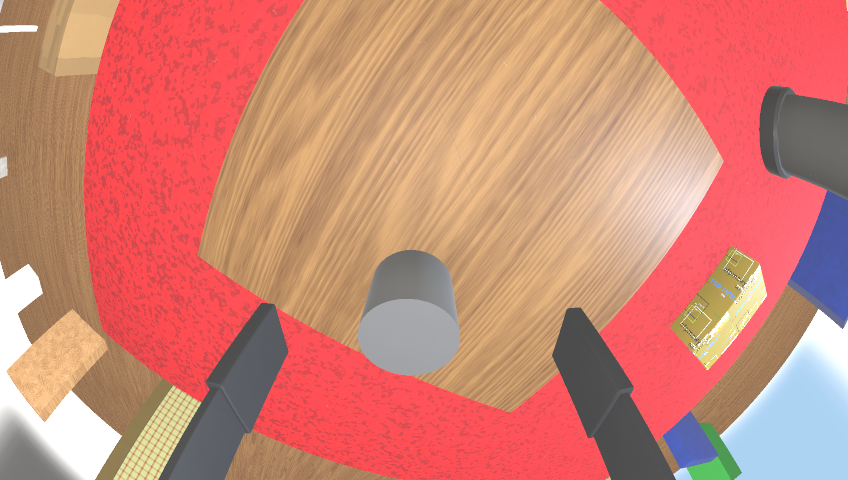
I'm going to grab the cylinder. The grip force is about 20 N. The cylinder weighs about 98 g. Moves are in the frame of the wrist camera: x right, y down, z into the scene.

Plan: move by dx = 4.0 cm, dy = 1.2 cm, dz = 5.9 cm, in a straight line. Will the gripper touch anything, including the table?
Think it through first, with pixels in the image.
Path of the gripper's tip: (420, 337) to (491, 323)
Height above the table: 8.2 cm to 3.2 cm
After 4.2 cm, a finger hits the cylinder at (357, 338).
Answer: Yes

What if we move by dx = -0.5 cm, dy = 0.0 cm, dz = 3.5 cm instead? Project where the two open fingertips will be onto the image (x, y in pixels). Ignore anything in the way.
(303, 310) and (520, 314)

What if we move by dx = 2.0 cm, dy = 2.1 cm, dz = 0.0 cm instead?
(333, 382) and (593, 374)

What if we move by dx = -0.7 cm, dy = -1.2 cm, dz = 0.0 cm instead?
(265, 299) and (545, 305)

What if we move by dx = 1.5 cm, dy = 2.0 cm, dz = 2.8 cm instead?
(338, 354) and (559, 352)
